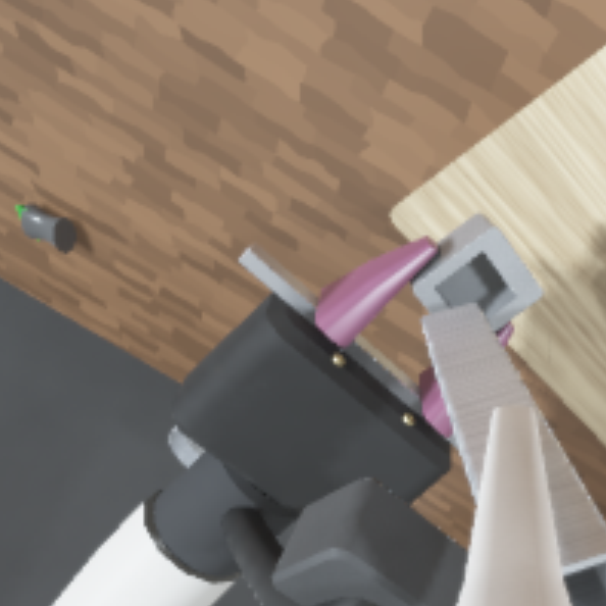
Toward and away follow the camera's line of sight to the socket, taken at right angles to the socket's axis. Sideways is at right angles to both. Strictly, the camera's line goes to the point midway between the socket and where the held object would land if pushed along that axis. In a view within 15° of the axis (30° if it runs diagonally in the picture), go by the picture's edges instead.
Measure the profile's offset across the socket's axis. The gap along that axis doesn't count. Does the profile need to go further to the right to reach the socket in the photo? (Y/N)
Y
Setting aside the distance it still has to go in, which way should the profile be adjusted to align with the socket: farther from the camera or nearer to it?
Nearer
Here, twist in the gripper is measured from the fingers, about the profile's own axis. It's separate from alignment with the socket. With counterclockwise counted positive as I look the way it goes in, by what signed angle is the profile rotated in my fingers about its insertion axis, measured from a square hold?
12°
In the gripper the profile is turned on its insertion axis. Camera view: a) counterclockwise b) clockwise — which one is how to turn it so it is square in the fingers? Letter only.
b
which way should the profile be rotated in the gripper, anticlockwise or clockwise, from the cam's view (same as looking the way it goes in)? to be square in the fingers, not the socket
clockwise
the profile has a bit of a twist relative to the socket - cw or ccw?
cw
